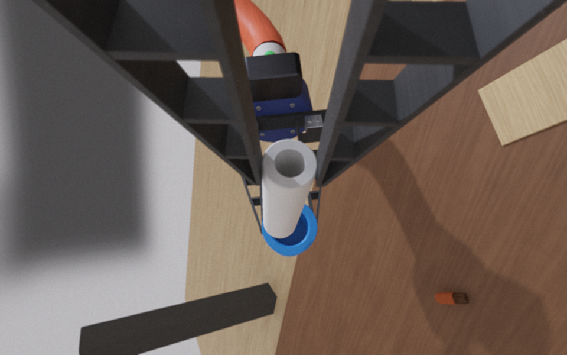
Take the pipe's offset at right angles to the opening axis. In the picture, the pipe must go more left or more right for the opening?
More right
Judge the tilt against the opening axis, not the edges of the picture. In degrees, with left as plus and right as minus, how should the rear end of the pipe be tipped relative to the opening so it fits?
+4°
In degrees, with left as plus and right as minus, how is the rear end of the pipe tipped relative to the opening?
-4°
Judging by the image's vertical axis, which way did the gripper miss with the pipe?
Up
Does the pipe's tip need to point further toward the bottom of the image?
No
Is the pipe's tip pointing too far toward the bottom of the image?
Yes
